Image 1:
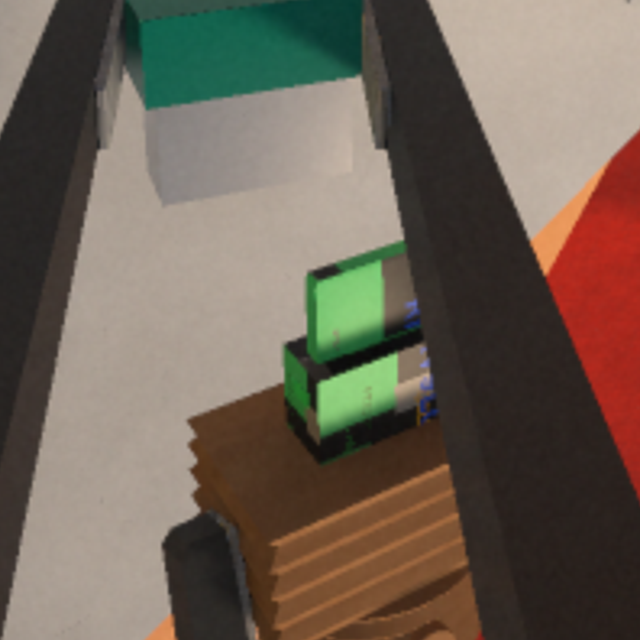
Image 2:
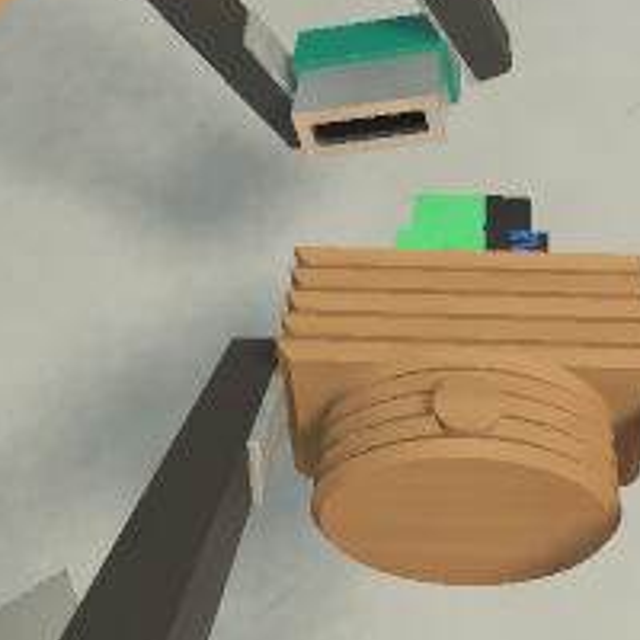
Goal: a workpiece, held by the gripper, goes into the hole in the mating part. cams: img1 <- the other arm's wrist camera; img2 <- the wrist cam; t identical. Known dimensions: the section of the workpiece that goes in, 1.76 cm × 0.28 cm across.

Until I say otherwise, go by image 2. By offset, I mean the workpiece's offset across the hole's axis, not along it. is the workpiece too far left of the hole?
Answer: no
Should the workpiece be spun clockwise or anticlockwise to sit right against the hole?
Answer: anticlockwise
